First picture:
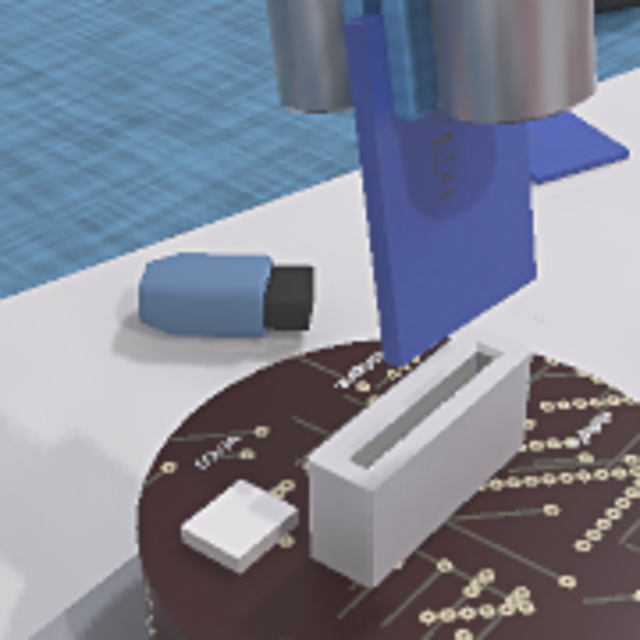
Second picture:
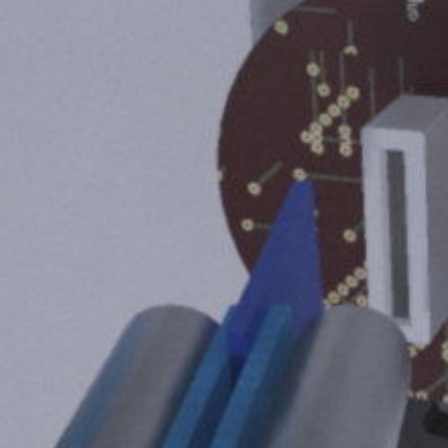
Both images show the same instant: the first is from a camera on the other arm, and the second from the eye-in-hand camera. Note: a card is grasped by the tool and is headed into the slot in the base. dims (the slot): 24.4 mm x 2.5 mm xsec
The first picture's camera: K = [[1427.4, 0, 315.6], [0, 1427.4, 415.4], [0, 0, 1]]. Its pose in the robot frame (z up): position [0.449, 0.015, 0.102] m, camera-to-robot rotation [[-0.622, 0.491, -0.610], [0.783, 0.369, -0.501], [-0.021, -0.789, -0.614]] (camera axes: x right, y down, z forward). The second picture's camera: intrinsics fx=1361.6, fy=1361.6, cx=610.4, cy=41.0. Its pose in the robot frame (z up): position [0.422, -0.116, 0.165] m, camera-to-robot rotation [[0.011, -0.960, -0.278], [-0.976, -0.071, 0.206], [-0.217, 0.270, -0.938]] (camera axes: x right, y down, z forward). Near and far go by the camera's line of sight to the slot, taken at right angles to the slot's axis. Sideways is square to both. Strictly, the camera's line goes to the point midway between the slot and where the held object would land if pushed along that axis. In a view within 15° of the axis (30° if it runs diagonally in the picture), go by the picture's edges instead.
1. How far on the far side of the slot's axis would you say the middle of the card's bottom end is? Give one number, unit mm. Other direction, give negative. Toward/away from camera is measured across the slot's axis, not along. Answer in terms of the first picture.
-4.6
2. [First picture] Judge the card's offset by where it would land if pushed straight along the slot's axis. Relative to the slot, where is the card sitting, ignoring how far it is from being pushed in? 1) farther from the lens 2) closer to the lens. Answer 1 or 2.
2
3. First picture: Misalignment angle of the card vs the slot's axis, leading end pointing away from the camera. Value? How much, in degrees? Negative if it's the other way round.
-11.6
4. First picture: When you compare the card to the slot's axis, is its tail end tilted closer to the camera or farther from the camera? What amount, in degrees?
11.6° farther
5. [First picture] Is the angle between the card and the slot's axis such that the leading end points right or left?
right
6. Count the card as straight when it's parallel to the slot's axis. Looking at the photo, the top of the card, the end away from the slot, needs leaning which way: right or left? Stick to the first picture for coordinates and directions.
right
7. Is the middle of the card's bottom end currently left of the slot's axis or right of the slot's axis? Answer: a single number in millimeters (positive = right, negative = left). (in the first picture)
+3.8
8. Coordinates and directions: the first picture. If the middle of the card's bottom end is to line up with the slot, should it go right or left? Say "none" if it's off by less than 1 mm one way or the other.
left
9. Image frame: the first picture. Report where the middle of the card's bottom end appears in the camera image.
[464, 320]
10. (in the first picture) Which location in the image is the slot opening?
[424, 402]
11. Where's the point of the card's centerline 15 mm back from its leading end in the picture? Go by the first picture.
[451, 174]
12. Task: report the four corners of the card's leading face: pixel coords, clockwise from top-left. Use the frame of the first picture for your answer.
[384, 364], [520, 277], [537, 279], [402, 368]
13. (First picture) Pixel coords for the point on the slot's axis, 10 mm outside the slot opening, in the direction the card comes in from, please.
[427, 325]
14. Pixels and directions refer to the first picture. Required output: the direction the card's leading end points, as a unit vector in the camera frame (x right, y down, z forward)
[0.13, 0.89, 0.43]
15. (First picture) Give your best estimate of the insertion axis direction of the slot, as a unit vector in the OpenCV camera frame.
[0.02, 0.79, 0.61]
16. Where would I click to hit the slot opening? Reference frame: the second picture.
[396, 237]
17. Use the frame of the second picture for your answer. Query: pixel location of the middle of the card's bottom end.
[311, 265]
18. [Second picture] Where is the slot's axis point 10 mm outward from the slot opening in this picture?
[367, 269]
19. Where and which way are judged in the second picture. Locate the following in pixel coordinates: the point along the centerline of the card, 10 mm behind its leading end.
[294, 310]
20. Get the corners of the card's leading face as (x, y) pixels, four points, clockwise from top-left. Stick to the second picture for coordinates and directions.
[294, 179], [312, 179], [327, 347], [311, 347]
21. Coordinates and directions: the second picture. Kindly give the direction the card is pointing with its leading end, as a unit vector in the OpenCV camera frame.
[0.00, -0.37, 0.93]
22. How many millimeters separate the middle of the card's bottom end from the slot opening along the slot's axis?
13.9 mm
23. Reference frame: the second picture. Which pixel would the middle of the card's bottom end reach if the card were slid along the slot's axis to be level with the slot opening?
[355, 221]
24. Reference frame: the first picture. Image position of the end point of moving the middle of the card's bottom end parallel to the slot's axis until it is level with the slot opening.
[458, 429]
